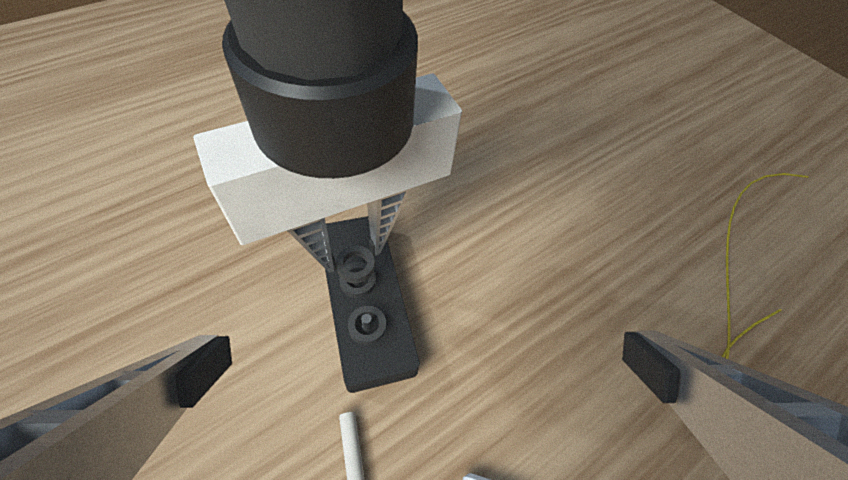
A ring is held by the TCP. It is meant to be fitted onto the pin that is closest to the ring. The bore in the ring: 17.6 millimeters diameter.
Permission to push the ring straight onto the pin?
Yes. It's lined up and straight, so guide it straight on.
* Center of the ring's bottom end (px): [355, 266]
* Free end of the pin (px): [356, 272]
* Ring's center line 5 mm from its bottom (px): [355, 263]
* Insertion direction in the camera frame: [-0.07, 0.53, 0.84]
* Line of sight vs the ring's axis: 29°
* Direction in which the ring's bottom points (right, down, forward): [-0.07, 0.53, 0.84]
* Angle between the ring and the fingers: 0°
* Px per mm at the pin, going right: 1.4
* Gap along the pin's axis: 6.5 mm
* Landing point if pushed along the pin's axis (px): [356, 270]
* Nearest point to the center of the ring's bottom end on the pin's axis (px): [356, 267]
